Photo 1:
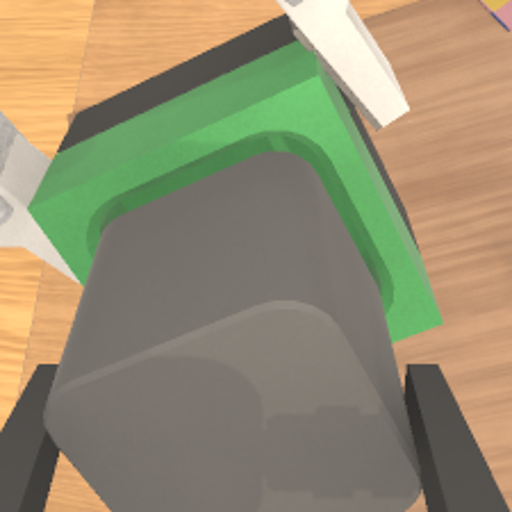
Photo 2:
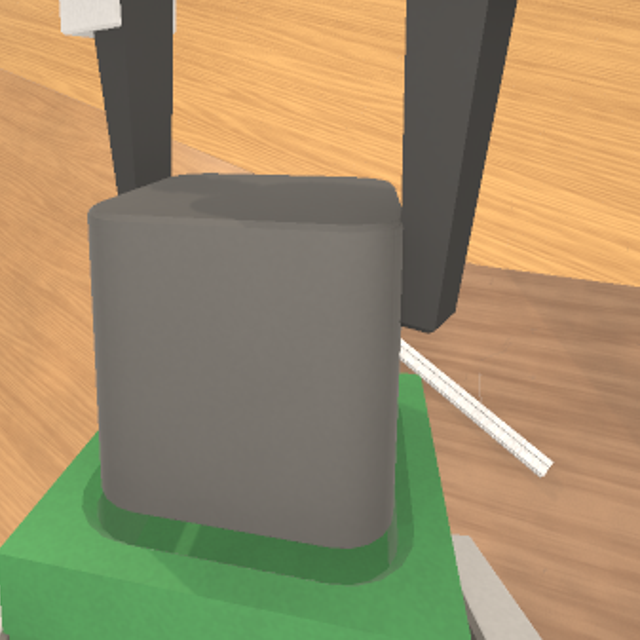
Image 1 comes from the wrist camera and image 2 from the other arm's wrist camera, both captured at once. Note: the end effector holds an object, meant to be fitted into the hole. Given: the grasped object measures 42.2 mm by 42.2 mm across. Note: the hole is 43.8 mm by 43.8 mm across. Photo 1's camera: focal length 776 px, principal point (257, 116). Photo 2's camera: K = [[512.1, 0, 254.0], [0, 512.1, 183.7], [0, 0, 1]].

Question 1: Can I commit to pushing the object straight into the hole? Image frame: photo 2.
Yes. It's lined up and straight, so slide it straight in.
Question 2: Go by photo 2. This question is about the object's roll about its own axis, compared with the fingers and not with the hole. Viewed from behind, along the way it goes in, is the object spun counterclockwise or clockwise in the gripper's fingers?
counterclockwise
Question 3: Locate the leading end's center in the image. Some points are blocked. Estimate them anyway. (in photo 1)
(242, 273)
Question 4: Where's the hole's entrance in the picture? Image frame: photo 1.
(242, 268)
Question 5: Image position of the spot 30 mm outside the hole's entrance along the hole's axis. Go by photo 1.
(239, 387)
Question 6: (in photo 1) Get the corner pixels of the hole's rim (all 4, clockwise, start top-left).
(79, 223), (299, 124), (397, 311), (195, 390)
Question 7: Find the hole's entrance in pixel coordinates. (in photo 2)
(260, 441)
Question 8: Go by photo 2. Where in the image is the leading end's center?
(260, 433)
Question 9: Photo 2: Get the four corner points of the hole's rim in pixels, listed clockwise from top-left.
(183, 365), (388, 388), (402, 583), (72, 520)
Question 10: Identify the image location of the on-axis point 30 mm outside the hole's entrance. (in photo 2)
(260, 272)
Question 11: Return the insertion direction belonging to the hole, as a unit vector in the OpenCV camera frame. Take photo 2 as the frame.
[0.00, 0.99, 0.15]
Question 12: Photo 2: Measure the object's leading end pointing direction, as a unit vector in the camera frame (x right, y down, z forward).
[0.00, 0.99, 0.15]
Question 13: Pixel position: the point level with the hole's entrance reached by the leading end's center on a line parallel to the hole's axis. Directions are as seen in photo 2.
(260, 442)
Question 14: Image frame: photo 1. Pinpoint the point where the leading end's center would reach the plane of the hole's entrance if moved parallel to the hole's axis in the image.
(242, 268)
